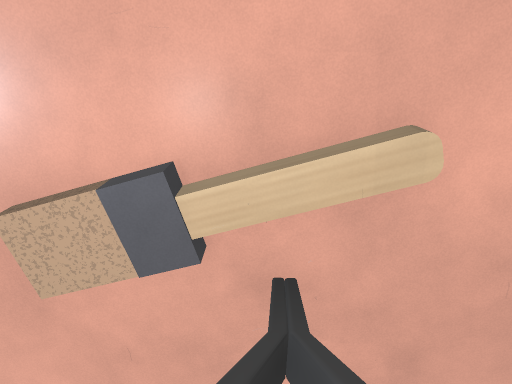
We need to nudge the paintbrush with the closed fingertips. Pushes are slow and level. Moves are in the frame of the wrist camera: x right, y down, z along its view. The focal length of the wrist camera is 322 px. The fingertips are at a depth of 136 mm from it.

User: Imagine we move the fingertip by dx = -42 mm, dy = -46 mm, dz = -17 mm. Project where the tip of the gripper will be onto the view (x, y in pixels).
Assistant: (172, 191)

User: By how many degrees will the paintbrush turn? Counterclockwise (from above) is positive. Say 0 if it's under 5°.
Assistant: 20
